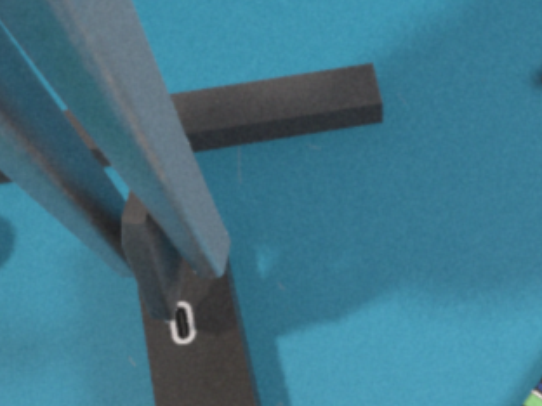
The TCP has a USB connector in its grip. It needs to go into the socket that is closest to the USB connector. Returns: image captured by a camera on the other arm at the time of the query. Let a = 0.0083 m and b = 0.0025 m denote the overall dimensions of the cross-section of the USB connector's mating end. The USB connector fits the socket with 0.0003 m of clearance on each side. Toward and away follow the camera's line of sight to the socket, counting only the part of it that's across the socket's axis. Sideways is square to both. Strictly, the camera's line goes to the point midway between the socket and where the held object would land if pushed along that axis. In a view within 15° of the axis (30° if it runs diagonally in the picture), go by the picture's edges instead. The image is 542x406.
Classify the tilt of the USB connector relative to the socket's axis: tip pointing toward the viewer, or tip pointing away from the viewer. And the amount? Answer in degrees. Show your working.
If it were straight, the USB connector would be seen about 30° from end-on
It's seen about 25° from end-on
Its upper end leans 30 - 25 = 5° toward the viewer, so its tip points away from the viewer
Answer: 5 deg away
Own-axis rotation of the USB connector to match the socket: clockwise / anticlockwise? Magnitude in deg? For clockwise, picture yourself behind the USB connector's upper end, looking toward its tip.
21 deg anticlockwise
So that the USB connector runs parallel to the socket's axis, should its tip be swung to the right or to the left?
right
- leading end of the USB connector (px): [172, 306]
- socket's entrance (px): [182, 322]
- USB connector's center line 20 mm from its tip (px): [159, 266]
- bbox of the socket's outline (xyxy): [173, 305, 190, 339]
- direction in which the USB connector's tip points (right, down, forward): [-0.12, 0.46, 0.88]
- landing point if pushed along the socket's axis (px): [182, 322]
